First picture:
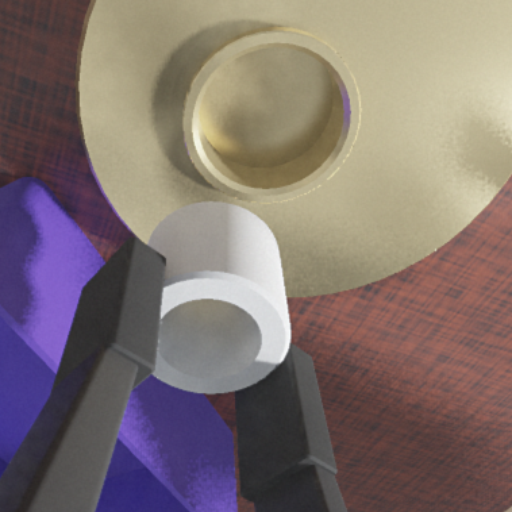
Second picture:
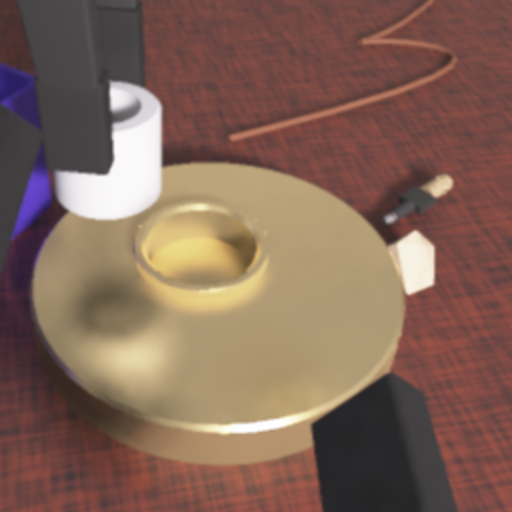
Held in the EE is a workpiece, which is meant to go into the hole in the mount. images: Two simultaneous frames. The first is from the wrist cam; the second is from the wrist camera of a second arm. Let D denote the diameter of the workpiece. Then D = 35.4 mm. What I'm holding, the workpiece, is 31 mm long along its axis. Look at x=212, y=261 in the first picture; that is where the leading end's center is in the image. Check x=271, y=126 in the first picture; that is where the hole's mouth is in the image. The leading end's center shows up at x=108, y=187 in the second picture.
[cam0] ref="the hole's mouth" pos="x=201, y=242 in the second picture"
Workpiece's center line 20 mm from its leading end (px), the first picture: x=209, y=308
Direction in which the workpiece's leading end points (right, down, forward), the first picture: [0.04, -0.56, 0.83]
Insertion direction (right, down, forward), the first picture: [0.00, -0.59, 0.81]
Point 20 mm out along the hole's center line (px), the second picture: x=202, y=198
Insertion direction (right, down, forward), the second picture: [-0.02, 0.77, 0.63]
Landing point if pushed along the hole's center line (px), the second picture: x=112, y=242
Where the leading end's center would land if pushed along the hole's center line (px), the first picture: x=210, y=212
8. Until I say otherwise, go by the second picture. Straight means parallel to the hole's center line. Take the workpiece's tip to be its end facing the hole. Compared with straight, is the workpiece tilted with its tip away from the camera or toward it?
It's tilted with its tip toward the camera.
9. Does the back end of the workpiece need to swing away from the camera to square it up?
No
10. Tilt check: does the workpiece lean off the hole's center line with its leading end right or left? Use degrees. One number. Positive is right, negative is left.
-1
